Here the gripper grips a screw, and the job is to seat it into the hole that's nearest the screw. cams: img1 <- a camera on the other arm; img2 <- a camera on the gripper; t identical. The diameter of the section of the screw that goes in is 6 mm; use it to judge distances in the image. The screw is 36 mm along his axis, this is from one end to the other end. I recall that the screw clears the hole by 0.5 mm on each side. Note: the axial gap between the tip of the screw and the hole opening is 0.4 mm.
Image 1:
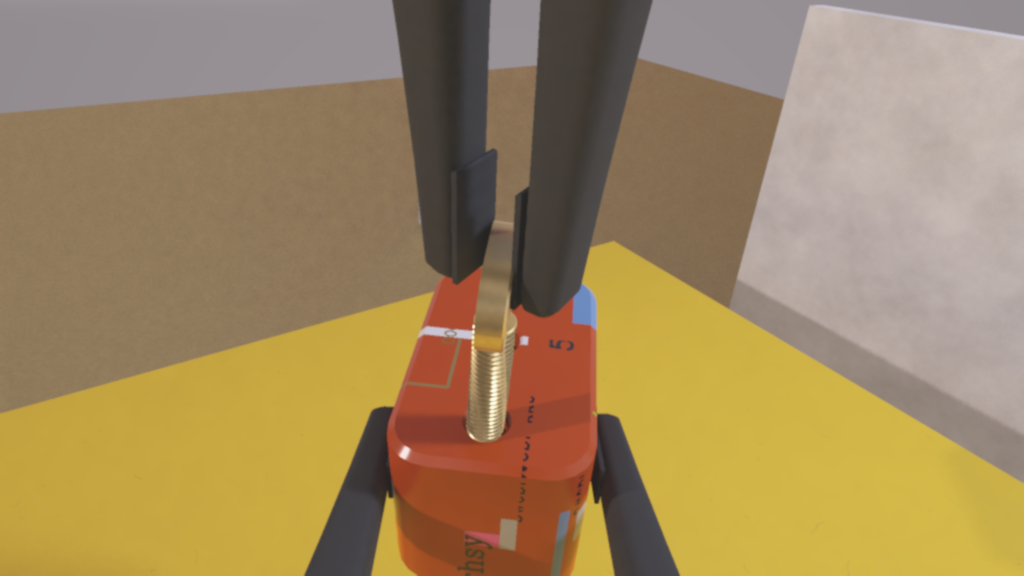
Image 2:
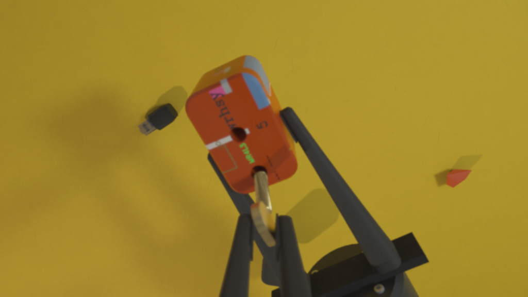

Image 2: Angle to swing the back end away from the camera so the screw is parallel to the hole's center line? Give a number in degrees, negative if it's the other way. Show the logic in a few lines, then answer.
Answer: If it were straight, the screw would be seen about 33° from end-on
It's seen about 37° from end-on
Its back end leans 37 - 33 = 4° away from the camera, so its tip points towards the camera
Final answer: -4

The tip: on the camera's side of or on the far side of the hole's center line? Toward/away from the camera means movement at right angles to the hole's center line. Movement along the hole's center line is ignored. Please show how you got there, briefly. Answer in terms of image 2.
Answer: Image 2: tip at (260, 176), hole at (258, 172)
Image 1: tip at (484, 428), hole at (486, 420)
Let g be the gap along the axis, d the offset away from image 2's camera, and s the offset to the right in image 2
s ≈ 0.8 mm
In image 2 it looks 1.7 mm out along the axis: 0.53 g + 0.85 d = 1.7
In image 1 it looks -1.2 mm out along the axis: 0.68 g - 0.62 d - 0.4 s = -1.2
Solving: g = 0.3 mm, d = 1.8 mm
Final answer: Far side
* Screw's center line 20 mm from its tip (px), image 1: (493, 339)
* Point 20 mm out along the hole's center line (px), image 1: (490, 323)
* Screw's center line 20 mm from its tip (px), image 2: (263, 206)
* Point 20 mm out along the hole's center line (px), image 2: (257, 199)
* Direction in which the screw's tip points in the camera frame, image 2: [-0.08, -0.52, 0.85]
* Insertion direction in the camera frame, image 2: [0.01, -0.47, 0.88]
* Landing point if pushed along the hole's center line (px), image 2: (260, 176)
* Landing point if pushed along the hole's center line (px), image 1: (484, 429)
